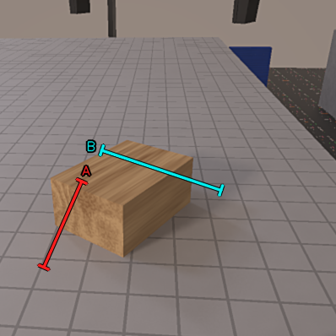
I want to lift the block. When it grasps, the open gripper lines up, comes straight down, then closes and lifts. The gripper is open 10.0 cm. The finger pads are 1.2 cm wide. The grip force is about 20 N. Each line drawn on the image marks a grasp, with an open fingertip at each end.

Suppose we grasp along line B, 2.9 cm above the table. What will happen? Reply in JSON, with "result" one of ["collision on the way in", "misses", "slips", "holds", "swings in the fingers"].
{"result": "holds"}
